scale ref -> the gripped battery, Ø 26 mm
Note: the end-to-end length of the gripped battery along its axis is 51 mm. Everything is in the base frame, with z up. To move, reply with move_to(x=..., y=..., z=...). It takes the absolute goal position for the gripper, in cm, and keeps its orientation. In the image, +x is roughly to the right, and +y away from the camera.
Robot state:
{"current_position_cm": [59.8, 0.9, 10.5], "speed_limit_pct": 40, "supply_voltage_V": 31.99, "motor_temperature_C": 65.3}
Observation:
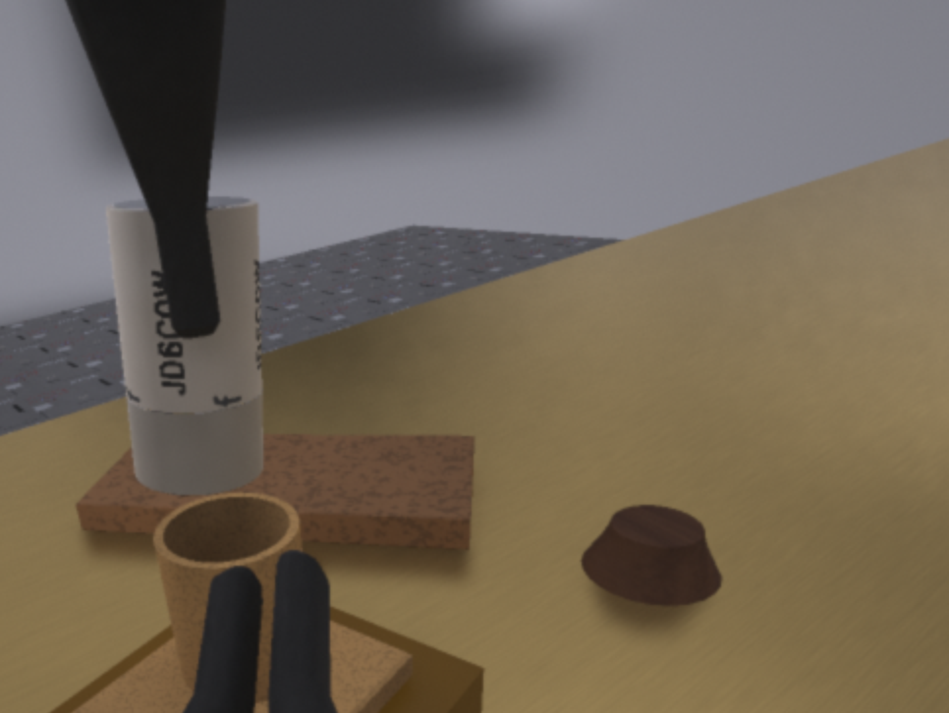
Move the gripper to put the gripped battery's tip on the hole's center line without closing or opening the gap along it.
move_to(x=60.2, y=0.7, z=10.5)
